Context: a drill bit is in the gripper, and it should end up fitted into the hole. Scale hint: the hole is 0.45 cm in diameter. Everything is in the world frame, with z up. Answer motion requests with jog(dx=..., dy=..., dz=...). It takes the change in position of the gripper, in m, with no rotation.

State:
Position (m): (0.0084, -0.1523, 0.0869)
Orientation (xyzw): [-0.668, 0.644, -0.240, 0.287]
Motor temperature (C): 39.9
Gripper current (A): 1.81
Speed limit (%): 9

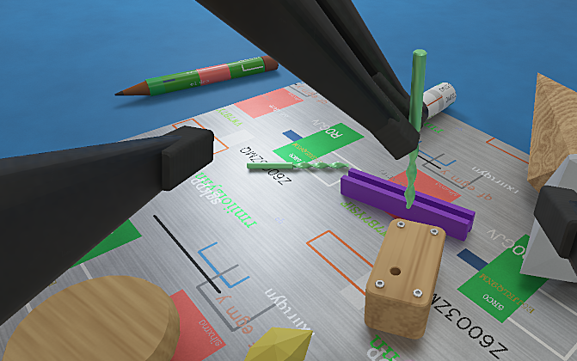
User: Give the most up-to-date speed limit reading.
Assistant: 9%
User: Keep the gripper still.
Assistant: jog(dx=0.0000, dy=0.0000, dz=0.0000)
